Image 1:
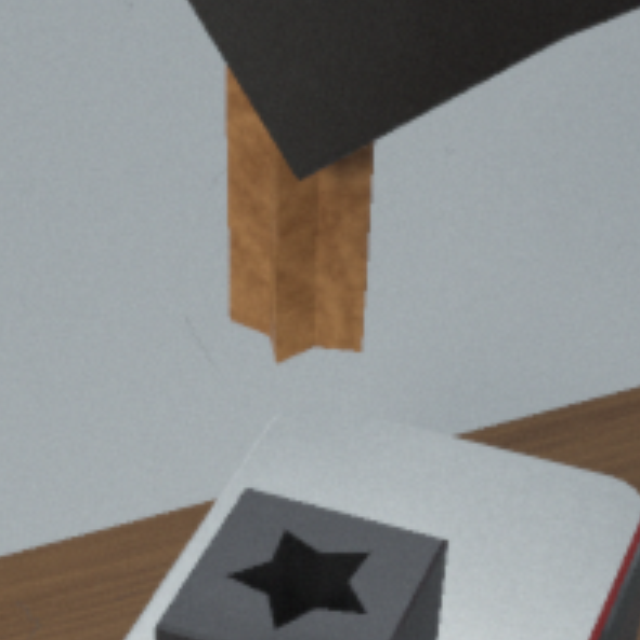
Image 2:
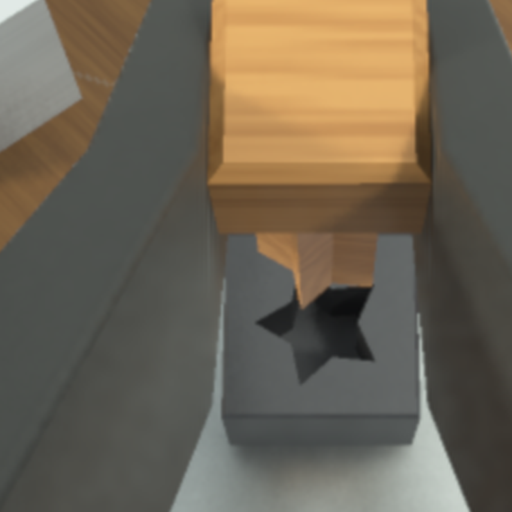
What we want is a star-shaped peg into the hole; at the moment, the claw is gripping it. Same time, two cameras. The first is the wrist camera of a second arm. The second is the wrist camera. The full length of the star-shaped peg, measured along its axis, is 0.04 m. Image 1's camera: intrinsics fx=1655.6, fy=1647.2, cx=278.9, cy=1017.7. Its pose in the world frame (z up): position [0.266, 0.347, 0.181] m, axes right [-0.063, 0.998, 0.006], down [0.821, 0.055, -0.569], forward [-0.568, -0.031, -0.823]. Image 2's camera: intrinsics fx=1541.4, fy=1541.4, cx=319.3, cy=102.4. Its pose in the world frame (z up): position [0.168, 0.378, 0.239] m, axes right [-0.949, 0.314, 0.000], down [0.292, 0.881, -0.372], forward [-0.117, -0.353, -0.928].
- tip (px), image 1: [303, 323]
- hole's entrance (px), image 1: [304, 579]
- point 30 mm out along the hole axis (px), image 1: [312, 239]
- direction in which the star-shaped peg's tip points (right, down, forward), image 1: [-0.01, 0.56, 0.83]
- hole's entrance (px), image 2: [321, 322]
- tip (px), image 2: [321, 251]
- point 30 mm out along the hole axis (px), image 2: [321, 235]
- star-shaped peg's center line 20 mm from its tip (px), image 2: [320, 176]
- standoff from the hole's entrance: 23.5 mm
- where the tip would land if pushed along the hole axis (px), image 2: [320, 317]
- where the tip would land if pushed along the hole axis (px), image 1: [298, 578]

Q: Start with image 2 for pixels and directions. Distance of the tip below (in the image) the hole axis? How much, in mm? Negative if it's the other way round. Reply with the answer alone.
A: -0.5

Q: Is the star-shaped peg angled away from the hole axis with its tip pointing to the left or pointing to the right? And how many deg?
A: 0°

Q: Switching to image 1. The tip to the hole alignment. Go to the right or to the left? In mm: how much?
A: 0.5 mm right

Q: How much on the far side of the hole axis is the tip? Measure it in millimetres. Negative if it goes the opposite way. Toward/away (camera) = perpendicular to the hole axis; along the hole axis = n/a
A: 0.2
